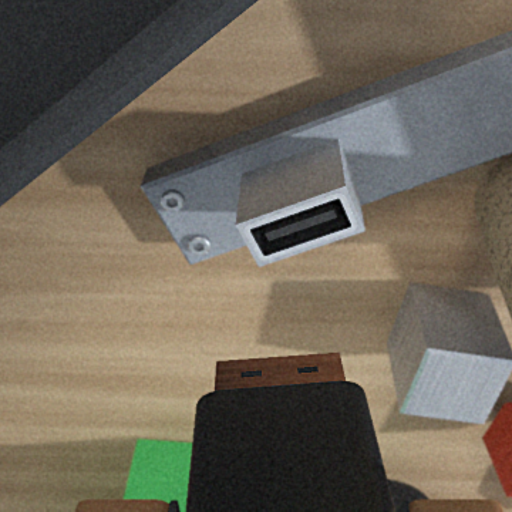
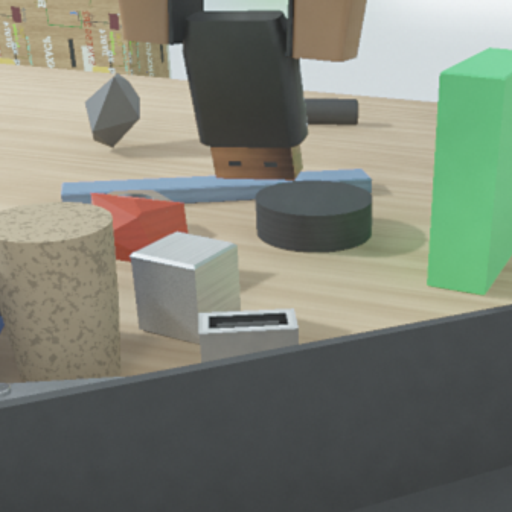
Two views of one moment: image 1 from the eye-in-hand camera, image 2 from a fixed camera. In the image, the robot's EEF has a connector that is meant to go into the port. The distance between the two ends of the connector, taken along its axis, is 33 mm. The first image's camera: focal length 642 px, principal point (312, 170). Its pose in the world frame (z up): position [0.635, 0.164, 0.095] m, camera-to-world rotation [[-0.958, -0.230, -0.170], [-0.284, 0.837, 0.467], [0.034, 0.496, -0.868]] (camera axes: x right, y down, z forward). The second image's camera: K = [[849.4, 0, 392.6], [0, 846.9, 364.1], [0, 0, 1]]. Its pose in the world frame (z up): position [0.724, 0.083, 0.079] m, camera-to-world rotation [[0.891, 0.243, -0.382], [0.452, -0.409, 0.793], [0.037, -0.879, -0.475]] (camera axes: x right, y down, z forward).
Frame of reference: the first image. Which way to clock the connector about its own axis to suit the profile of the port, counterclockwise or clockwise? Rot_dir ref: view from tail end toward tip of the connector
Counterclockwise
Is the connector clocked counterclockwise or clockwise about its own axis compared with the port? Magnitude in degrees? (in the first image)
21.5 degrees clockwise
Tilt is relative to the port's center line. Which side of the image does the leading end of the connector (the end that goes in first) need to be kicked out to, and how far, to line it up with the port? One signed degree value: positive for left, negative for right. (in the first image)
-3.6°
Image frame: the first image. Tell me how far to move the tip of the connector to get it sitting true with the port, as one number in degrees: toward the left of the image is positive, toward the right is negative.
-3.6°
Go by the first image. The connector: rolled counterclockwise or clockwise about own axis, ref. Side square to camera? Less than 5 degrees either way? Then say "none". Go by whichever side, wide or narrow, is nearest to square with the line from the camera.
none
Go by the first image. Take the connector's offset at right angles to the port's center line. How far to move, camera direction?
1.4 mm toward the camera.
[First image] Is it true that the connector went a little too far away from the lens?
Yes
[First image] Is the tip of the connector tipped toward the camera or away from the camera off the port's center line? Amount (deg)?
8.7 degrees away
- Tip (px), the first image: (279, 373)
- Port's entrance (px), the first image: (300, 227)
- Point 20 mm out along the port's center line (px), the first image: (302, 295)
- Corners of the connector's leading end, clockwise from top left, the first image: (216, 359), (339, 351), (339, 386), (218, 396)
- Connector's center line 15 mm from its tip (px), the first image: (284, 450)
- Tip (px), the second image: (259, 173)
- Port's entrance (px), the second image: (248, 320)
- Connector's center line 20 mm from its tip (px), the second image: (245, 83)
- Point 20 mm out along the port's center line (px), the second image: (244, 241)
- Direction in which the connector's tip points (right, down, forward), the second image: [0.05, 0.81, 0.59]
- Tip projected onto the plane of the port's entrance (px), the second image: (265, 320)
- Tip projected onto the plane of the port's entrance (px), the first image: (281, 234)
